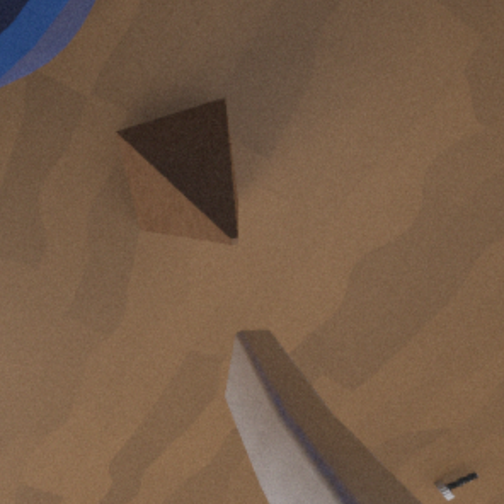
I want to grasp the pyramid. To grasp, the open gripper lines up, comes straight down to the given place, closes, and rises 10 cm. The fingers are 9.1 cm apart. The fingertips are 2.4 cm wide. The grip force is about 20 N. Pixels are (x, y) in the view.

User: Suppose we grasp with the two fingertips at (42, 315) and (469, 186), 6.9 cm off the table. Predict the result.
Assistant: The fingers miss it, and close on air.
